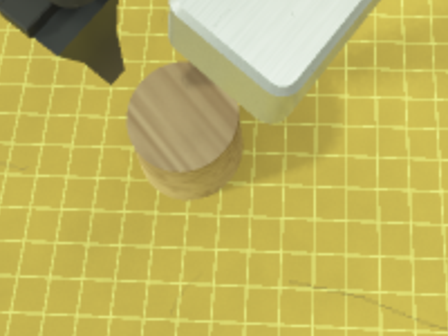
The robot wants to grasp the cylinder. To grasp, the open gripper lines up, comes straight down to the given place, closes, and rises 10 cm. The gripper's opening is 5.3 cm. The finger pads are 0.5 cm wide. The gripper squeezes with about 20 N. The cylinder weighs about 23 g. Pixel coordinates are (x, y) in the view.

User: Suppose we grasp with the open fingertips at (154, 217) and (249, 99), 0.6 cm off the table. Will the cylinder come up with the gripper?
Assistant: Yes
